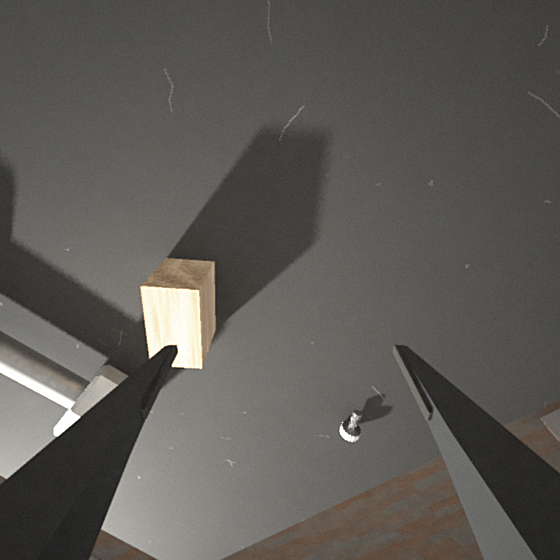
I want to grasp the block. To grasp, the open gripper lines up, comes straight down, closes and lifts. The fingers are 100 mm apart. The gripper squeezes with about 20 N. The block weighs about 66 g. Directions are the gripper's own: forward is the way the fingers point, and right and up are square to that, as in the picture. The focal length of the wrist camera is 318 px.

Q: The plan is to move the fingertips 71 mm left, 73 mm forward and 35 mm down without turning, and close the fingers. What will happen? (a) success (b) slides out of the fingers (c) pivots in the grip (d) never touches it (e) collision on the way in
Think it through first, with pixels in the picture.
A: Open fingertips: (119, 324) and (256, 324)
Their height above the table: 32 mm
Way in: clear.
The fingers overlap it by 17 mm from their tips.
Width at the pads: 36 mm
Once gripped, the pads press on it head-on.
Weight: about 66 g
Center of mass: (183, 311), 7 mm horizontally from the middle of where it's gripped
The pads can hold that.
Answer: a

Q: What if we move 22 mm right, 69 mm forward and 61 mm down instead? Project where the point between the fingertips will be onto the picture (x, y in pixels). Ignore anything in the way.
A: (315, 357)

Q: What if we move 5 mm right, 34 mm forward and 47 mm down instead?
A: (292, 375)
